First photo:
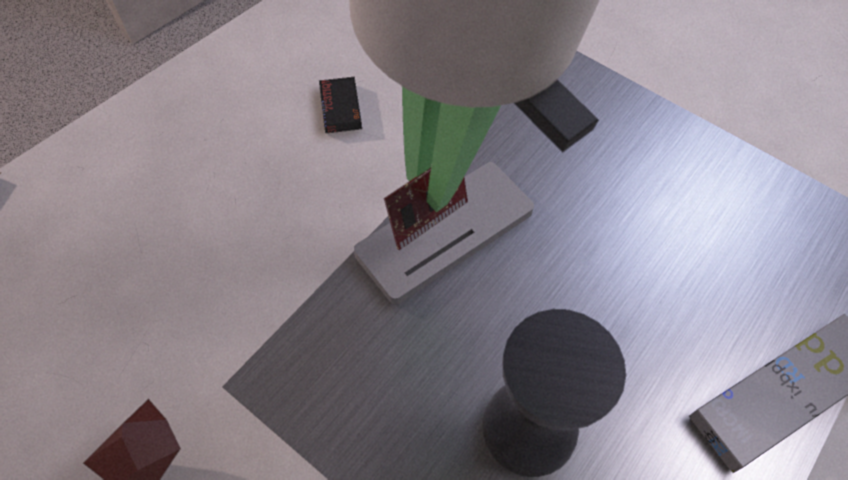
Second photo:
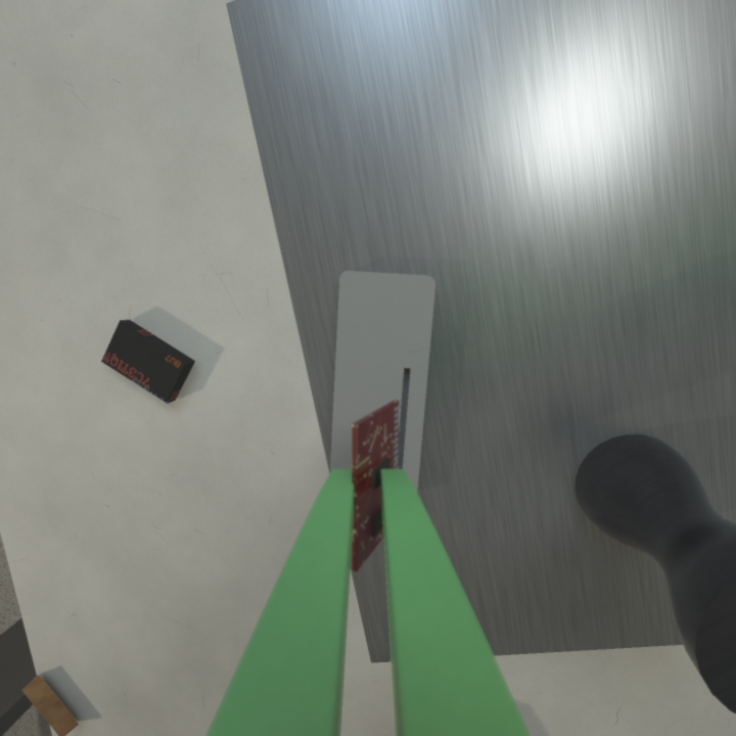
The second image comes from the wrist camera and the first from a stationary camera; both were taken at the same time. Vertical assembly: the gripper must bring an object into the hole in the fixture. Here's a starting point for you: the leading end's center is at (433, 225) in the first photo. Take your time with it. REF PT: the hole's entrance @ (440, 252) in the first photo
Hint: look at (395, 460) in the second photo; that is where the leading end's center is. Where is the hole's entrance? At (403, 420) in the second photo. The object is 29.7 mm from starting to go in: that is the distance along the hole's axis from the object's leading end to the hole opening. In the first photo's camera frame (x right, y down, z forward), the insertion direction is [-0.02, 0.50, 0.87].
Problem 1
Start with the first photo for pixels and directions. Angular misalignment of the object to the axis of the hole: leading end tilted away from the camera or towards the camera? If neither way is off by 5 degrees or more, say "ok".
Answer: Towards

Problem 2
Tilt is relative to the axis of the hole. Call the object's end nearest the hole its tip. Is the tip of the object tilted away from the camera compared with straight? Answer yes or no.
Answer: no

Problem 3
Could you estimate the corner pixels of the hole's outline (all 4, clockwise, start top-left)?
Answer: (404, 272), (471, 228), (475, 232), (407, 276)

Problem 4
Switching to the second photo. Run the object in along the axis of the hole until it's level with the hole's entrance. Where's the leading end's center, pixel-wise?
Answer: (401, 432)

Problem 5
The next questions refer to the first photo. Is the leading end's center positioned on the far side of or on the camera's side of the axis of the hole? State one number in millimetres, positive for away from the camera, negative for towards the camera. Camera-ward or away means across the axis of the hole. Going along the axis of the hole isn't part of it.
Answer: -3.1

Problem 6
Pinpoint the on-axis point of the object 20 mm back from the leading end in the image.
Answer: (426, 192)

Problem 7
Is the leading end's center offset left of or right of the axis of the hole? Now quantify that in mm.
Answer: 3.9 mm left

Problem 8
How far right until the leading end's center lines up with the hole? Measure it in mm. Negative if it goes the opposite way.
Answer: 3.9

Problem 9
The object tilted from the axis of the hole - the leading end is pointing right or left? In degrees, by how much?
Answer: 10.3 degrees right

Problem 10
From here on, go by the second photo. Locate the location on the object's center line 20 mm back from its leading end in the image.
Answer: (371, 484)

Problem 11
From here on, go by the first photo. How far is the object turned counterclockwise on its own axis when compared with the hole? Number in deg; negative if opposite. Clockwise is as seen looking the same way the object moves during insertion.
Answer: 3.6

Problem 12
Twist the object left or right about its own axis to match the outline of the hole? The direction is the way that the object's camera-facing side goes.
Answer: Left

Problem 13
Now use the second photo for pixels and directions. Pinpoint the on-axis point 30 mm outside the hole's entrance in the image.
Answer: (397, 446)

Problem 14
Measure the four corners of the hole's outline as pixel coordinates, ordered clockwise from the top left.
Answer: (403, 367), (410, 368), (402, 470), (395, 469)

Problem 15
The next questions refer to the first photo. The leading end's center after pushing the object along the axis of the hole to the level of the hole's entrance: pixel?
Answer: (431, 257)

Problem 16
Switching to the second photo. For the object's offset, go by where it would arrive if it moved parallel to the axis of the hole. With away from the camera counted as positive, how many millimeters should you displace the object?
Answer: -4.9 mm
